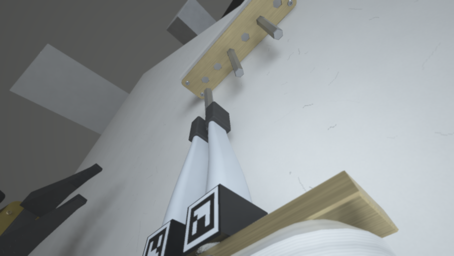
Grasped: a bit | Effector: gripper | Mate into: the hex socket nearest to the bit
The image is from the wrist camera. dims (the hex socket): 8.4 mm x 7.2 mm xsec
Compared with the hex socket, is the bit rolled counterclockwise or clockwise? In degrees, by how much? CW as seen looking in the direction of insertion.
Can't tell exactly from this view: probably between 22 degrees clockwise and 11 degrees counterclockwise. A closer look or another angle would help.
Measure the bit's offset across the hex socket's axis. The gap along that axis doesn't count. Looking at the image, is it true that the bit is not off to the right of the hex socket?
No
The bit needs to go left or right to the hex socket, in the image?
Left
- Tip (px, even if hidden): (208, 91)
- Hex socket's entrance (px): (205, 80)
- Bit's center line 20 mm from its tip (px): (209, 102)
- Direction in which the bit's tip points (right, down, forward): [-0.12, -0.61, 0.78]
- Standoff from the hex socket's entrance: 26.6 mm
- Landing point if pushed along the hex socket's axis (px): (207, 78)
